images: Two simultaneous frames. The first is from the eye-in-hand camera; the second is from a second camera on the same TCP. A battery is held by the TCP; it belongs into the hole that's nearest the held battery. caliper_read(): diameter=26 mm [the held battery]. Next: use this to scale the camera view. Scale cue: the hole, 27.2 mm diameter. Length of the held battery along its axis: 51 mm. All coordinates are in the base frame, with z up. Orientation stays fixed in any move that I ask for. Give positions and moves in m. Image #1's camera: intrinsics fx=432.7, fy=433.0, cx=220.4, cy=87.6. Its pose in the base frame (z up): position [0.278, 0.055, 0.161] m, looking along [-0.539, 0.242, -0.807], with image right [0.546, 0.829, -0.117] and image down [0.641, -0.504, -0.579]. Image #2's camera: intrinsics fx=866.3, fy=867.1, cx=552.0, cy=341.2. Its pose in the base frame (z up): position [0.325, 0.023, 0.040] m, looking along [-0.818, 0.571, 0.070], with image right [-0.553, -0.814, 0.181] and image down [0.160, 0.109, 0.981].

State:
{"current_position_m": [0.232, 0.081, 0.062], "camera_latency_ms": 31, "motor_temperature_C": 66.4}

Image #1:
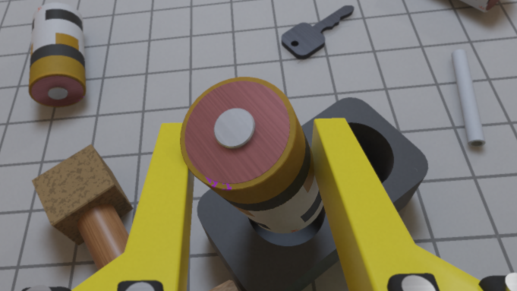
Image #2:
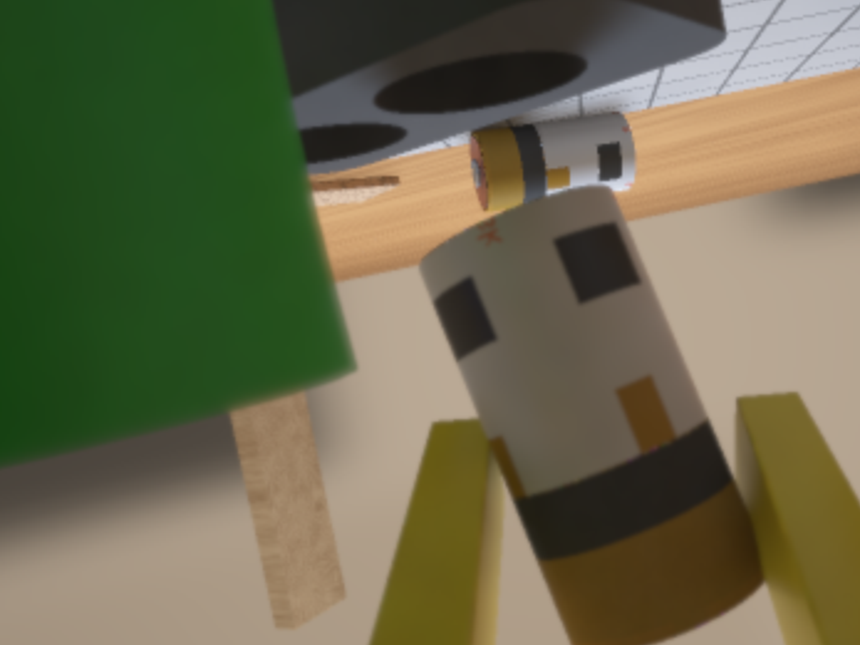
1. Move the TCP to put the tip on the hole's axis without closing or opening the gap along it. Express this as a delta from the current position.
[-0.001, 0.002, 0.000]

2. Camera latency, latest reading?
31 ms
